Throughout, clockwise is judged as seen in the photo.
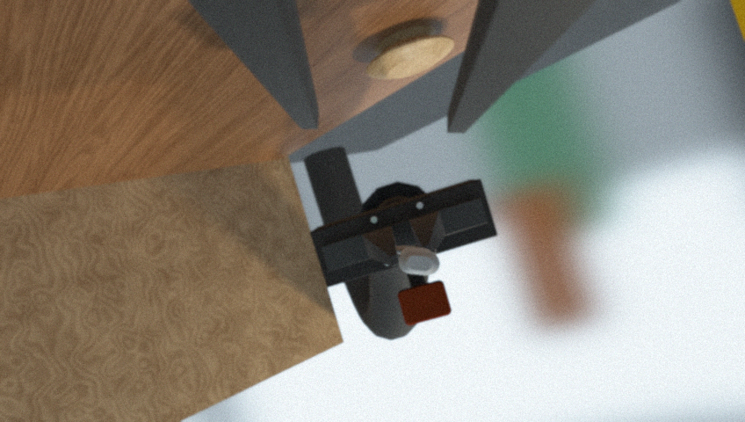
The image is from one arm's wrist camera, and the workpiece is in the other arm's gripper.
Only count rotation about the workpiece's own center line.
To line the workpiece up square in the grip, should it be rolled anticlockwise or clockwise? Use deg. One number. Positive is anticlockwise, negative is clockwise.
23
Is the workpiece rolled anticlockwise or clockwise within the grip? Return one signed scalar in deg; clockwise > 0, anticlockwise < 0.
23
